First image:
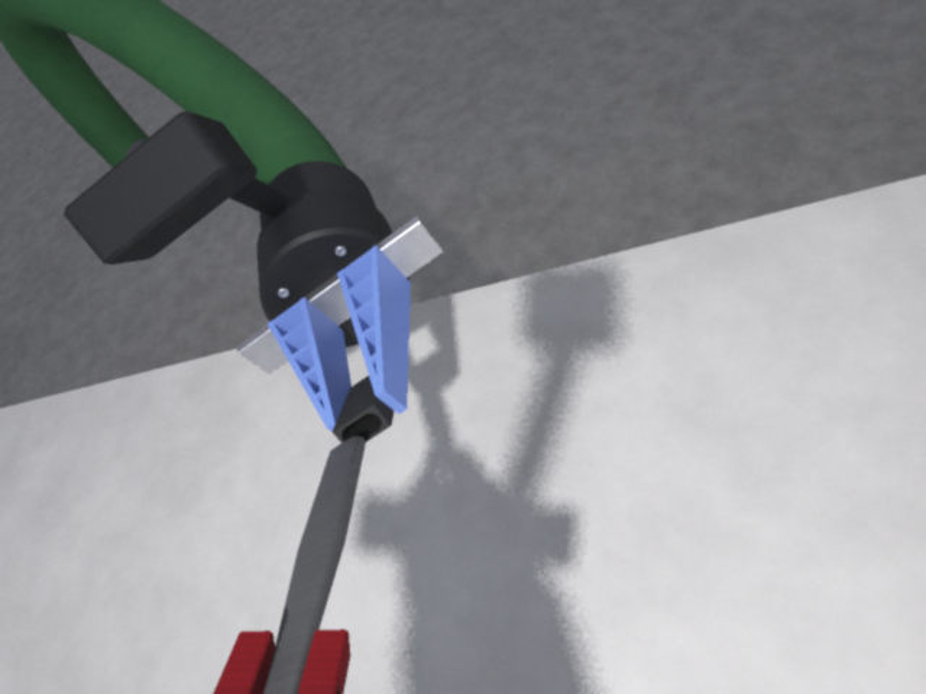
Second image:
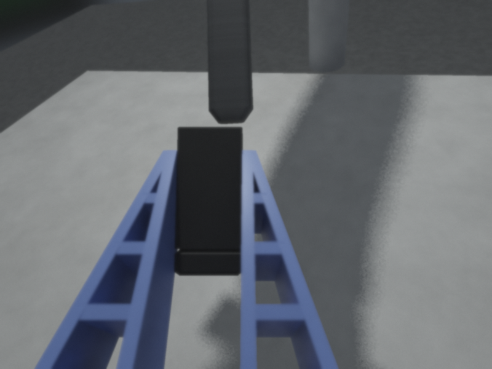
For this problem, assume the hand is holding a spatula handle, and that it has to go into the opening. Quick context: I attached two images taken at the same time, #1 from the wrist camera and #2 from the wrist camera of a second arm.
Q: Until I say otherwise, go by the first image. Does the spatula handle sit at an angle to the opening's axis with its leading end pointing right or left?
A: left
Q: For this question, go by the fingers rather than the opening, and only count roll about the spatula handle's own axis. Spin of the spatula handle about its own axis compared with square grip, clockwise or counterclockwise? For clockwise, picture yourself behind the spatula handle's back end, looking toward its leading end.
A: counterclockwise
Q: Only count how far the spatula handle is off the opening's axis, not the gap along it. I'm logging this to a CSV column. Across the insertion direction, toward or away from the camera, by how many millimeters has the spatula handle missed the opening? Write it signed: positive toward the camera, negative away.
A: -5
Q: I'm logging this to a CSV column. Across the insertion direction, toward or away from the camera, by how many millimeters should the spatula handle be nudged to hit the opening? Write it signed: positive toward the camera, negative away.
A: 5
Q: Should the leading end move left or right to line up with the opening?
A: right
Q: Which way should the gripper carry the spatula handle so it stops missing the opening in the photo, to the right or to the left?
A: It should carry it to the right.
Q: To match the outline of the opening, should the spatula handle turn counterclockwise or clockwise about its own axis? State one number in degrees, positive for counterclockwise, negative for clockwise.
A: 4
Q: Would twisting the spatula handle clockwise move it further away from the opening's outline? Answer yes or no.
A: Yes
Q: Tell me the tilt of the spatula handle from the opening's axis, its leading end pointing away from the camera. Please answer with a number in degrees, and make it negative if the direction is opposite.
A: 1
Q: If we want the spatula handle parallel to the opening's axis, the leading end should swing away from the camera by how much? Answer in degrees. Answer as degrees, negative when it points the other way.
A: -1
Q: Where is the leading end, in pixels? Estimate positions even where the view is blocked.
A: [348, 444]
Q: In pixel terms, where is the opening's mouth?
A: [361, 429]
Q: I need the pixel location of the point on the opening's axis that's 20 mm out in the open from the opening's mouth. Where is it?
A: [353, 456]
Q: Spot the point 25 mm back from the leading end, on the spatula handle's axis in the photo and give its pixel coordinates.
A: [338, 481]
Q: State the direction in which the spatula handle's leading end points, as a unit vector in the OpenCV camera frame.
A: [-0.06, -0.31, 0.95]
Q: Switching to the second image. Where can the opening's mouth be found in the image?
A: [212, 131]
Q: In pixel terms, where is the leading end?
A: [231, 122]
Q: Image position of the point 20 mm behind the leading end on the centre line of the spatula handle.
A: [229, 63]
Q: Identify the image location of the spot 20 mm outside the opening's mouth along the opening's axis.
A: [212, 70]
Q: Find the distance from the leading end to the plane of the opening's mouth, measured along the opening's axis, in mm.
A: 3
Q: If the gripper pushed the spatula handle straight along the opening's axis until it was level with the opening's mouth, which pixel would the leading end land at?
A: [231, 132]
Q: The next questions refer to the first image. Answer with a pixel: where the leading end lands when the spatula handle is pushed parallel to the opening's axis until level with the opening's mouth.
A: [350, 439]
